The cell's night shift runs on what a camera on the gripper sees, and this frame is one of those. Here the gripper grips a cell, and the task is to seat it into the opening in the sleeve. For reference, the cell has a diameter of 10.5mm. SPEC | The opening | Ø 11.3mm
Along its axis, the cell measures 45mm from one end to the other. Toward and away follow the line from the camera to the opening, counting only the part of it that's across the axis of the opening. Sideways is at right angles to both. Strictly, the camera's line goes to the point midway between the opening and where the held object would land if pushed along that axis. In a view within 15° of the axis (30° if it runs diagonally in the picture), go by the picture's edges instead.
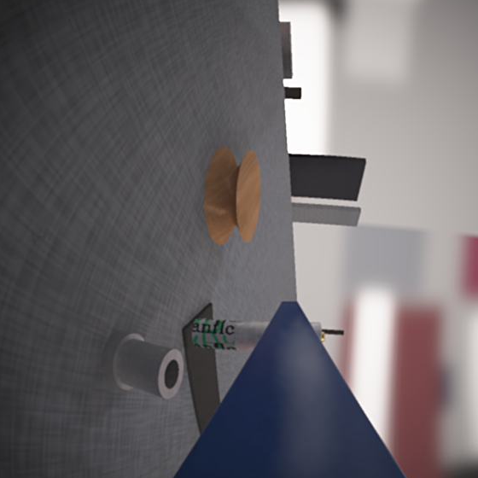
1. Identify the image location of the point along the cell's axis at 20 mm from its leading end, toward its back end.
(250, 336)

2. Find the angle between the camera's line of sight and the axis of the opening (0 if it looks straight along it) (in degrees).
63

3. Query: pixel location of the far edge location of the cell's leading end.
(201, 334)

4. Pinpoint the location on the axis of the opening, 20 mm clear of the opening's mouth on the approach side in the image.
(223, 386)

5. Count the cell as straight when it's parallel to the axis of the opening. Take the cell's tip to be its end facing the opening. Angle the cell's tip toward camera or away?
away

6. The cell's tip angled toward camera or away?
toward

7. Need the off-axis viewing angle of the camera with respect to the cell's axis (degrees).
69

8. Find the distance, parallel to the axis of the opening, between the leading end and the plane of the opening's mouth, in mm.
6.6 mm

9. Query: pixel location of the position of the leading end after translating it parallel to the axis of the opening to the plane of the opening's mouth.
(180, 329)

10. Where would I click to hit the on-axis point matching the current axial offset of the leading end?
(188, 378)

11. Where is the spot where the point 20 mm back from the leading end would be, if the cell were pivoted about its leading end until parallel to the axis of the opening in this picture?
(249, 341)

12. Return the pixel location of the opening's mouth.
(171, 374)

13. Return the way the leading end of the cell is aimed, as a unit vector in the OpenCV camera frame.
[-1.00, 0.00, 0.02]

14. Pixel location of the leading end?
(196, 332)
